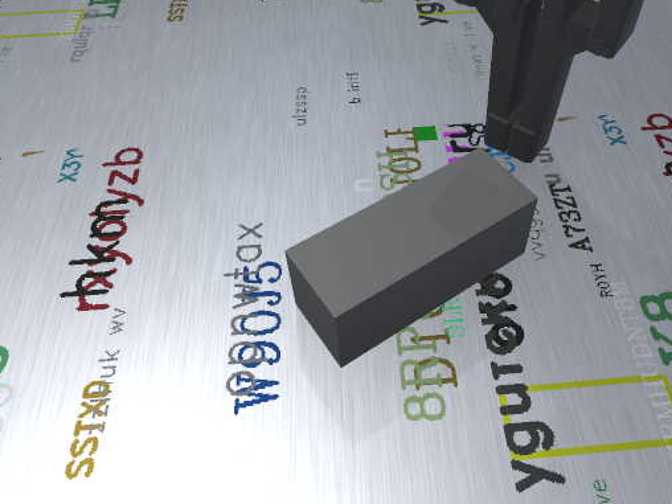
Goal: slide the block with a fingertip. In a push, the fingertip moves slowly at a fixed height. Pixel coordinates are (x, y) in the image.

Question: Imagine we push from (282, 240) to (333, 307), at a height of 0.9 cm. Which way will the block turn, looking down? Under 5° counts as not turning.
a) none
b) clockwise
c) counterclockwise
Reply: c
